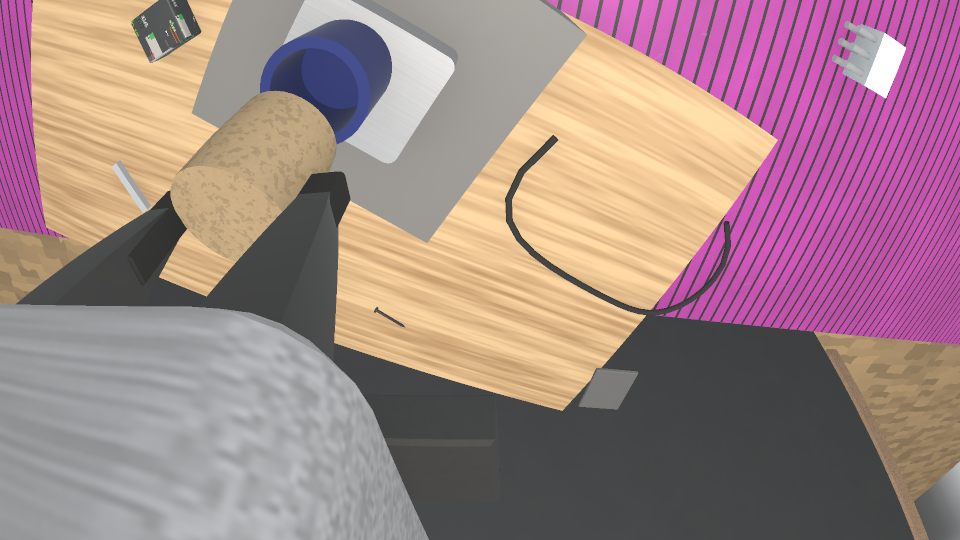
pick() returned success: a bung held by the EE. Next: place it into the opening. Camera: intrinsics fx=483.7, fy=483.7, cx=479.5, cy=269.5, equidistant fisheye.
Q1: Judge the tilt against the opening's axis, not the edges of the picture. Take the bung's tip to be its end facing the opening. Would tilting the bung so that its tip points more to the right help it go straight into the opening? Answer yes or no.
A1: no
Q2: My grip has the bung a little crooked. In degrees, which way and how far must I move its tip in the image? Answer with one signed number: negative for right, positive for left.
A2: 8°
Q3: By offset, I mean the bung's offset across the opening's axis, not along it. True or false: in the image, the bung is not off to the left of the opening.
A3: True
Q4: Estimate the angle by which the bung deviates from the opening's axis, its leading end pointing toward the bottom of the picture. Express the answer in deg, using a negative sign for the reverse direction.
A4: -15
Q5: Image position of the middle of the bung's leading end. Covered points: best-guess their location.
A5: (287,135)
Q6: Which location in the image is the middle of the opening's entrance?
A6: (312,94)
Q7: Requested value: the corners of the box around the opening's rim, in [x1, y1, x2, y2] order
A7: [269, 48, 358, 137]
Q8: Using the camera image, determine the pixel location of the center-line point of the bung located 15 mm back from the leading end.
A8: (259,176)
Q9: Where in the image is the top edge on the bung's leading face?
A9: (271,90)
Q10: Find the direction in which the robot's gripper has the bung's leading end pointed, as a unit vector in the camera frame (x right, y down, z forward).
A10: [0.17, -0.78, 0.60]
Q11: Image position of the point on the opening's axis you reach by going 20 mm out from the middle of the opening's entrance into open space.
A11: (289,115)
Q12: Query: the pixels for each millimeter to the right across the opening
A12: 2.9
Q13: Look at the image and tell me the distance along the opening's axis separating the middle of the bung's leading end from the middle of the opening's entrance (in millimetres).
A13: 37.3
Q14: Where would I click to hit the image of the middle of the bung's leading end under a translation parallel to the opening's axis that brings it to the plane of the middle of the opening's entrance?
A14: (332,91)
